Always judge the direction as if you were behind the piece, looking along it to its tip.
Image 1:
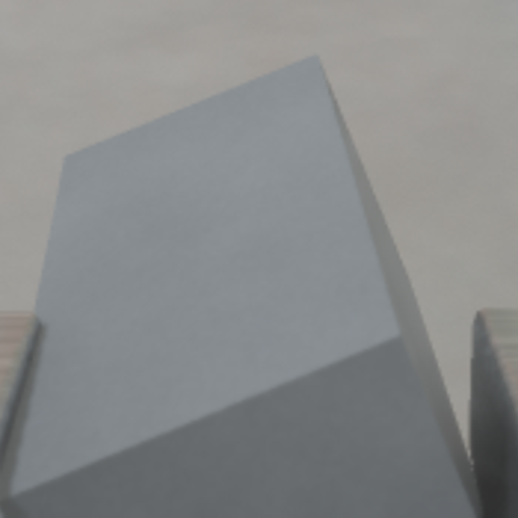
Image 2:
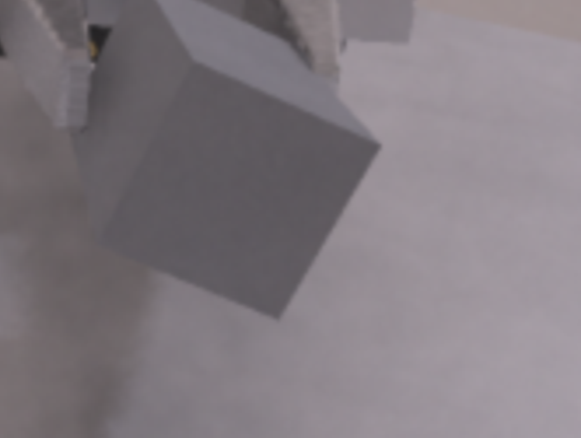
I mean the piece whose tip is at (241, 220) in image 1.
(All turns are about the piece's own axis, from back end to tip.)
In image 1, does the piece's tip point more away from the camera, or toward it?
Away

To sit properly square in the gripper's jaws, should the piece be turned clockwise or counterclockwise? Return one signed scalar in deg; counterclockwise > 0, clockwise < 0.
-21.8
